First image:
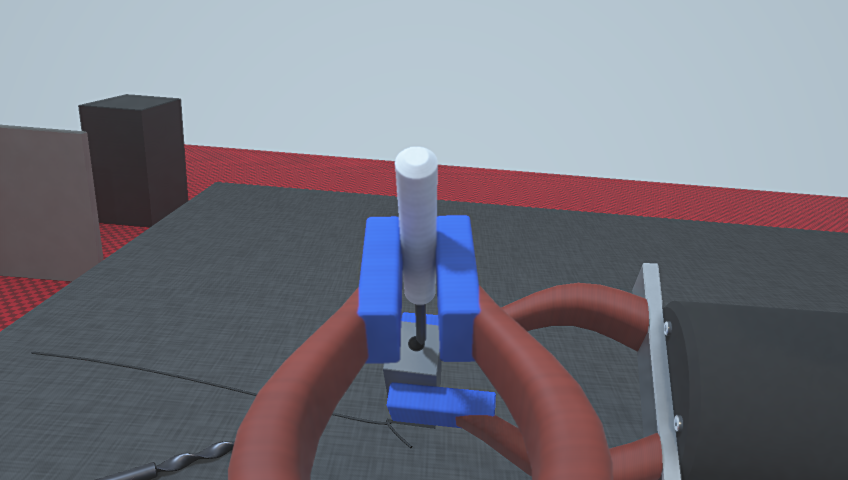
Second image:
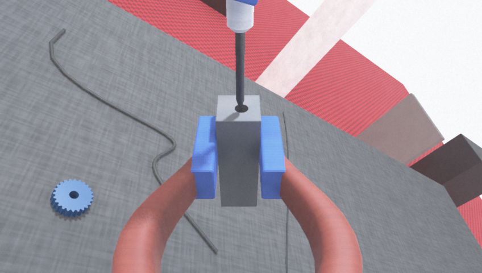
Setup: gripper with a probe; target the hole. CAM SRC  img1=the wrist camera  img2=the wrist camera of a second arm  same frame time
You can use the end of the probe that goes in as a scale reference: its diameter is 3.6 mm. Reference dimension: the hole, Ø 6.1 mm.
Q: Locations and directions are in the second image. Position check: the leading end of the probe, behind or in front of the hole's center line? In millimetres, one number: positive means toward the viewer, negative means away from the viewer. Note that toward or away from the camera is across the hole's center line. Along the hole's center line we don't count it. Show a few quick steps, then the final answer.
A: The second image: leading end at (240, 109), hole at (241, 108)
The first image: leading end at (421, 344), hole at (416, 343)
Let g be the gap along the axis, d the offset away from the second image's camera, and s the offset to the right in the second image
s ≈ -0.6 mm
In the second image it looks -0.4 mm out along the axis: 0.79 g + 0.61 d = -0.4
In the first image it looks 1.8 mm across the axis (right is positive): -0.98 d + 0.18 s = 1.8
Solving: g = 1.0 mm, d = -1.9 mm
Final answer: 1.9
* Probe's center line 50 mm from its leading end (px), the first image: (419, 269)
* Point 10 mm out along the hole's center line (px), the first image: (415, 331)
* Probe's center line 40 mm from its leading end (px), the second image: (240, 18)
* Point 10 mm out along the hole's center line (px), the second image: (241, 89)
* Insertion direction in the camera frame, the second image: [0.00, 0.74, 0.67]
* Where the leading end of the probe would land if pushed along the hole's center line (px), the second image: (240, 111)
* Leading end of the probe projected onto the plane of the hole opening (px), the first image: (421, 345)
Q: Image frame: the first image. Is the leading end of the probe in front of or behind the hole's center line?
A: In front
